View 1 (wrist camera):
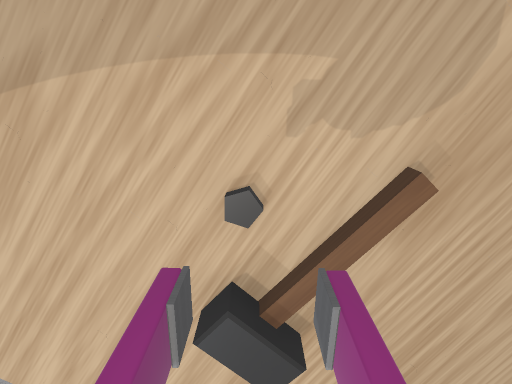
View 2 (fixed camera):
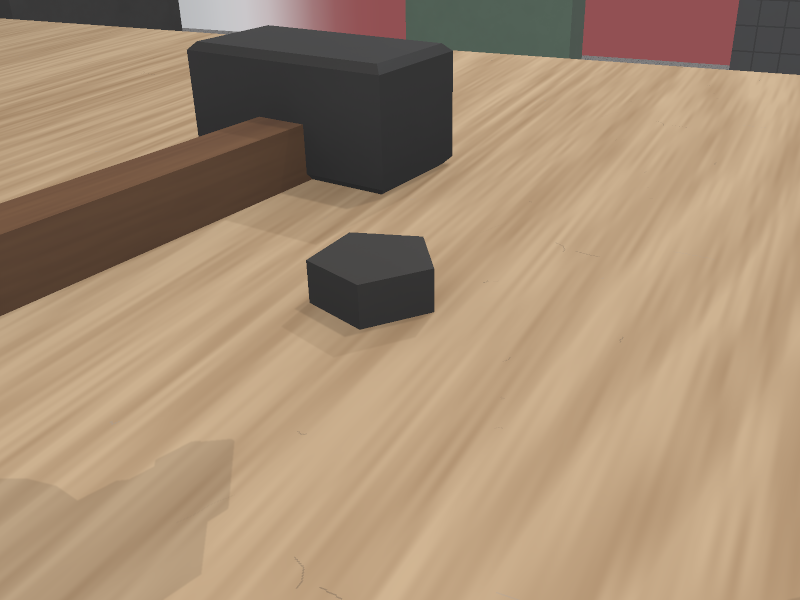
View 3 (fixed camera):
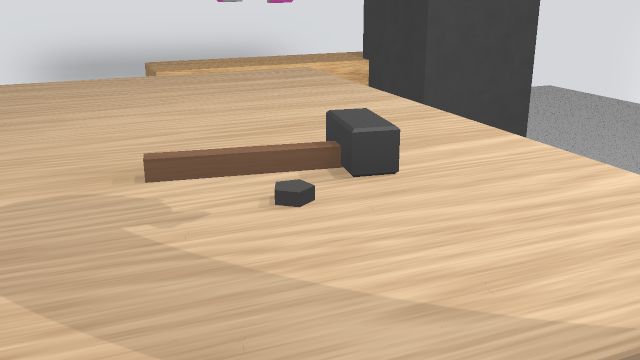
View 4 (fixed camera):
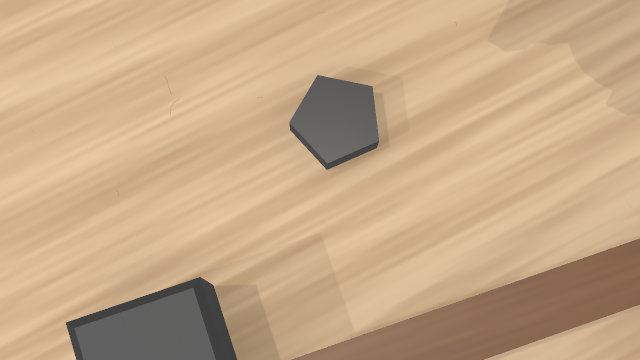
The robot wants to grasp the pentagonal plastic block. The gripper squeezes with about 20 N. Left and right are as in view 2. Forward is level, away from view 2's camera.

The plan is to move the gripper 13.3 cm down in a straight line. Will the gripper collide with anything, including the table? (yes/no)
no
